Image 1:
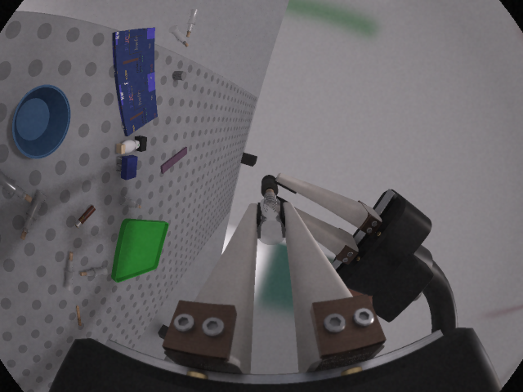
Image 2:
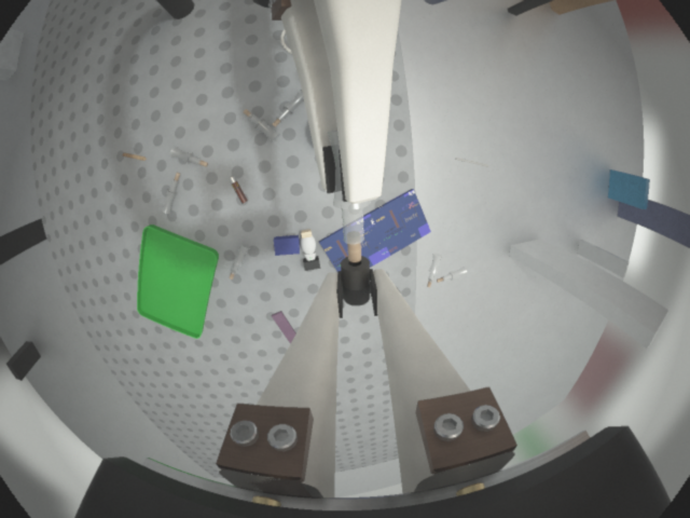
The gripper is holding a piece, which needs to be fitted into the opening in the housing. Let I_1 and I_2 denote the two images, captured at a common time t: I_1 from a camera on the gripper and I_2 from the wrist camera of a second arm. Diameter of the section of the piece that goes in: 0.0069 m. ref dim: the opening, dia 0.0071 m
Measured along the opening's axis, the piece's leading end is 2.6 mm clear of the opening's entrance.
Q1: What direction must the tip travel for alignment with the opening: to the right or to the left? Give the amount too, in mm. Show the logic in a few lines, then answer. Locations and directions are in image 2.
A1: Tip at (354, 258), opening at (355, 262)
Gap along the axis ≈ 2.6 mm
Pushed straight in, it lands at (355, 262)
Its miss has a component of 0.0 px to the left
Scale that way ≈ 1.87 px/mm
Offset = 0.0 / 1.87 = 0.0 mm
=> 0.0 mm

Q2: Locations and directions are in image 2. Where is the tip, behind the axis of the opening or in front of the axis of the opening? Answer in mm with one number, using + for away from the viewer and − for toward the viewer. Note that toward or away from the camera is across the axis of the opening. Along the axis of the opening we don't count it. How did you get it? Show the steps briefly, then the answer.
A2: Image 2: tip at (354, 258), opening at (355, 262)
Image 1: tip at (269, 192), opening at (269, 190)
Let g be the gap along the axis, d the offset away from image 2's camera, and s the offset to the right in image 2
s ≈ 0.0 mm
In image 2 it looks 2.1 mm out along the axis: 0.84 g + 0.54 d = 2.1
In image 1 it looks 0.1 mm across the axis (right is positive): -0.87 d + 0.49 s = 0.1
Solving: g = 2.6 mm, d = -0.1 mm
=> -0.1
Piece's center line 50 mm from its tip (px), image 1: (270, 220)
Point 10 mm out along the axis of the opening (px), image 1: (269, 195)
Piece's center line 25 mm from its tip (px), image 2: (352, 214)
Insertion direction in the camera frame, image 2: [0.06, 0.85, 0.52]
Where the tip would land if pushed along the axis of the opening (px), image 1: (269, 190)

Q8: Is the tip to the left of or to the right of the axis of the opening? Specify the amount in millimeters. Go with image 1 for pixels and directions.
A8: Right, 0.1 mm
